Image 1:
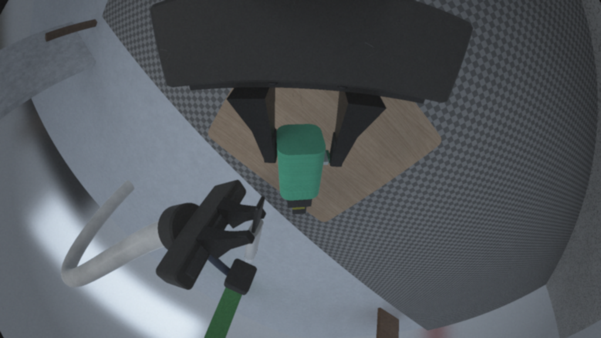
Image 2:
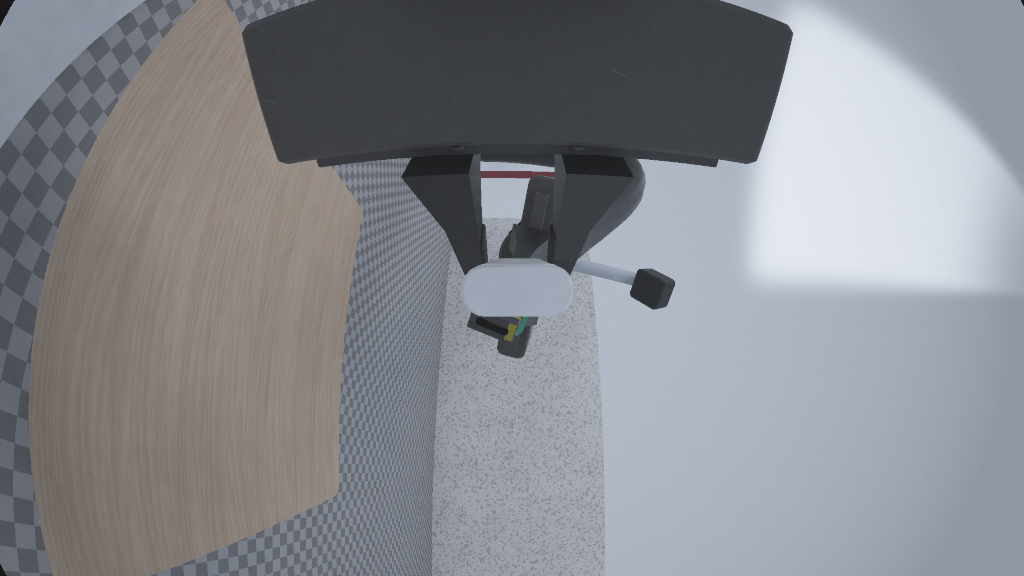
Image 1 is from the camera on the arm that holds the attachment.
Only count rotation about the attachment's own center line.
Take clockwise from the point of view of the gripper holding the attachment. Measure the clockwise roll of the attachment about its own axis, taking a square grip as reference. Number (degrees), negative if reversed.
-8

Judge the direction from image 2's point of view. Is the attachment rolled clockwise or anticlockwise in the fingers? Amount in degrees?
8 deg clockwise

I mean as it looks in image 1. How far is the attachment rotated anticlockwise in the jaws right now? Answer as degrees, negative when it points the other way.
8
